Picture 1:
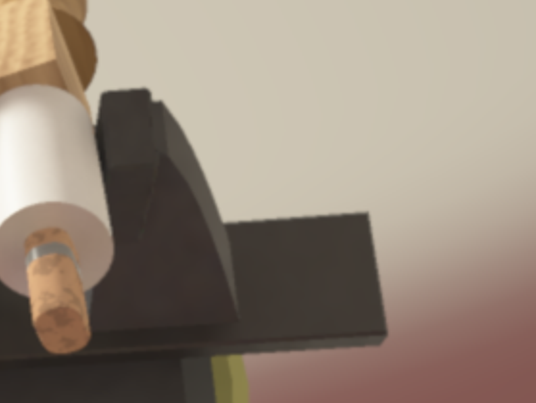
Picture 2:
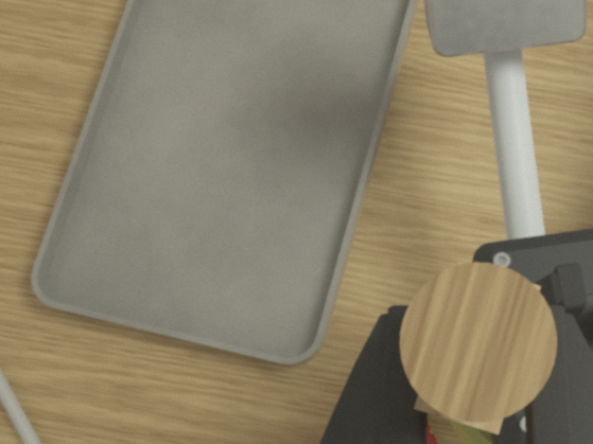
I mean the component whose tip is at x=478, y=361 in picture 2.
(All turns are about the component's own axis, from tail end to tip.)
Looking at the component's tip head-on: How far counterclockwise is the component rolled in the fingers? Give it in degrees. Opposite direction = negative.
17
